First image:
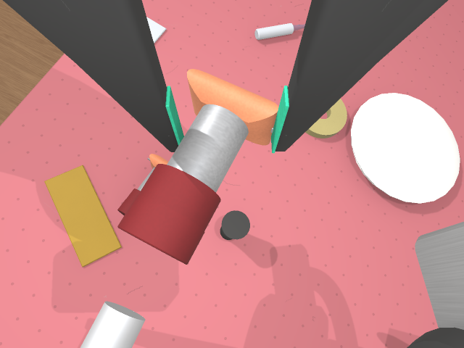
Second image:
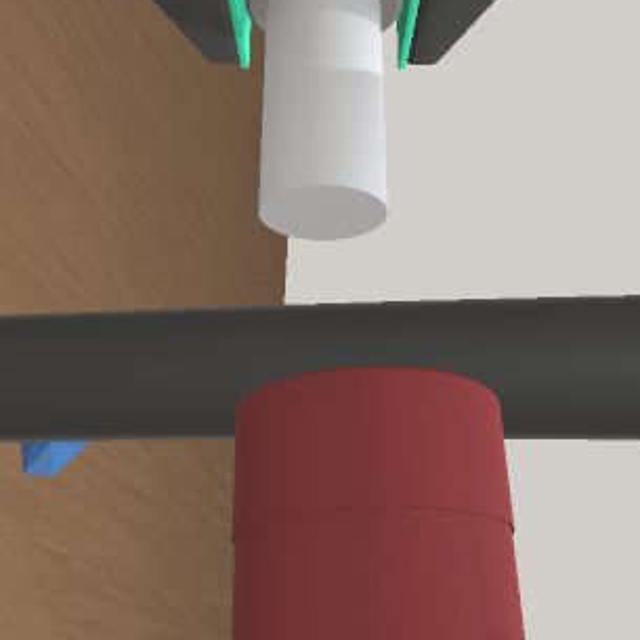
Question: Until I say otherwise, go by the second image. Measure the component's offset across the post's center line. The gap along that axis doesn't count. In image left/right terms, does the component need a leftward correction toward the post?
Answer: Yes
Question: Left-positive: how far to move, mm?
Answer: 3.8 mm
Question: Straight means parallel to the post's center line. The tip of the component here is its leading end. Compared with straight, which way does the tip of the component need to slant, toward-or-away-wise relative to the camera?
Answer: Toward the camera
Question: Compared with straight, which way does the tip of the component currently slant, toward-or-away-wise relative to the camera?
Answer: Away from the camera
